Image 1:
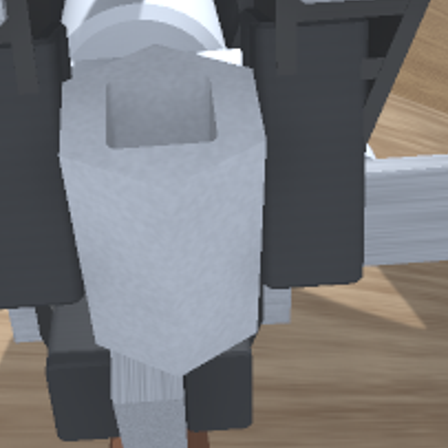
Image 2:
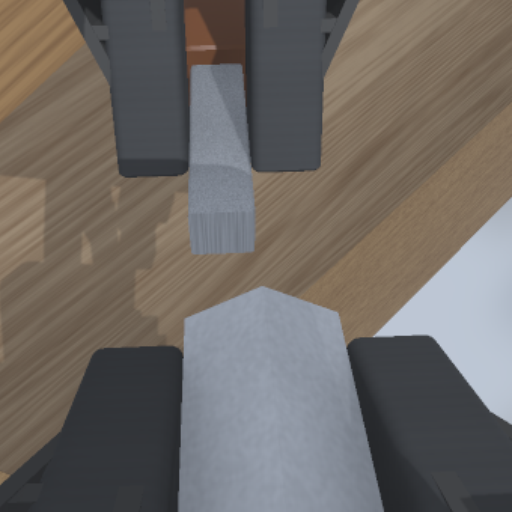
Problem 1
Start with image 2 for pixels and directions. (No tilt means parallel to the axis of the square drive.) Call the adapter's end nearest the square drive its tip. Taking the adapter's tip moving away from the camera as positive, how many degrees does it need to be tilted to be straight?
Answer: -7°

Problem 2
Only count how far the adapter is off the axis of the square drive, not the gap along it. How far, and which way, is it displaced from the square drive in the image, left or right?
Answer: 4.3 mm right

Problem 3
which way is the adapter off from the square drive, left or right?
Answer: right
